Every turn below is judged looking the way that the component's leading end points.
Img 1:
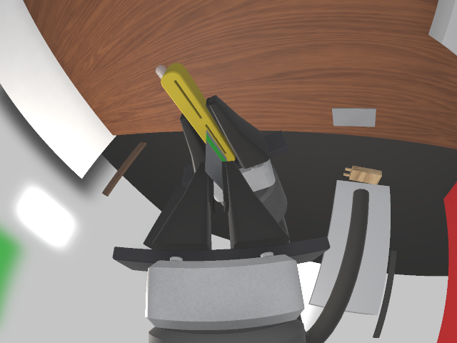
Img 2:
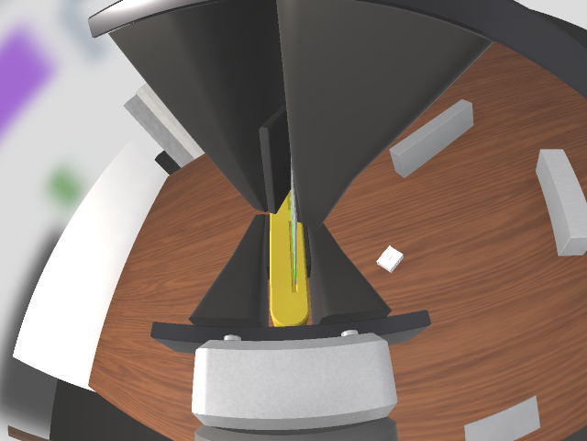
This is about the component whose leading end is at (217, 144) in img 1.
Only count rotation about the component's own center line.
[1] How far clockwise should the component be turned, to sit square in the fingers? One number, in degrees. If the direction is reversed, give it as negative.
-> +26
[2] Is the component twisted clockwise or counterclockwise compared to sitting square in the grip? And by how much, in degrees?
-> counterclockwise, 26 degrees
